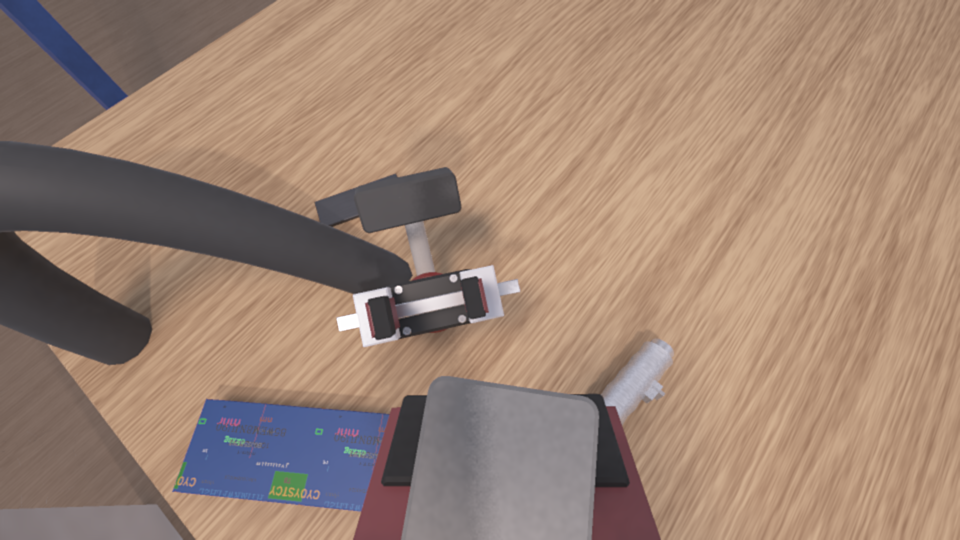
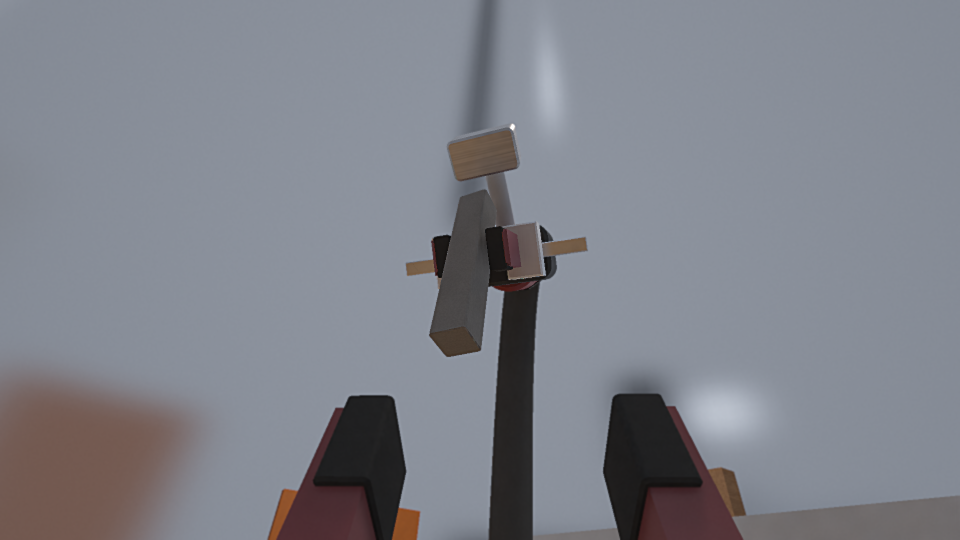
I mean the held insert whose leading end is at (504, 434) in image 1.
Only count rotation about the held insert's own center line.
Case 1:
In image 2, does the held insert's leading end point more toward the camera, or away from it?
toward
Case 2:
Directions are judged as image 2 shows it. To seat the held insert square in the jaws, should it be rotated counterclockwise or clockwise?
clockwise
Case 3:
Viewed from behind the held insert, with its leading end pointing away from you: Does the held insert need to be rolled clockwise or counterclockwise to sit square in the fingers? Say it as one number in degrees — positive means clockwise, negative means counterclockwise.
-9
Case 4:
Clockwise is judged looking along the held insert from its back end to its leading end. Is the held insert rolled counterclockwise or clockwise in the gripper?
clockwise
